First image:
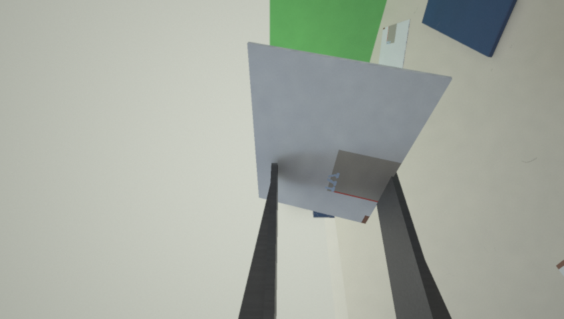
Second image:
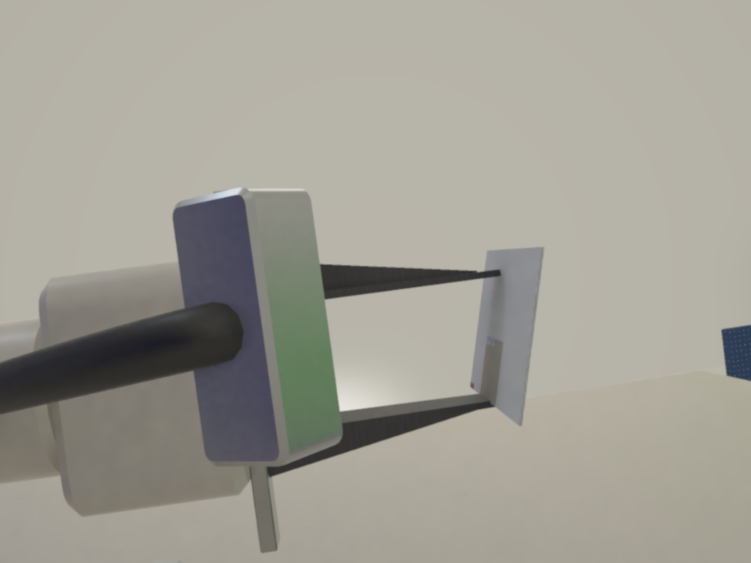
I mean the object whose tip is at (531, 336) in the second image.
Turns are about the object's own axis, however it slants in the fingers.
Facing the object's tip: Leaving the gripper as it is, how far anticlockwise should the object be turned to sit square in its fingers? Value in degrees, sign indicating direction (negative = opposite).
14.4

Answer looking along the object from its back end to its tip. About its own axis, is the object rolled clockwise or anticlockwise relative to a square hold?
Anticlockwise

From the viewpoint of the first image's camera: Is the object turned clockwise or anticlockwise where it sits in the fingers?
Clockwise
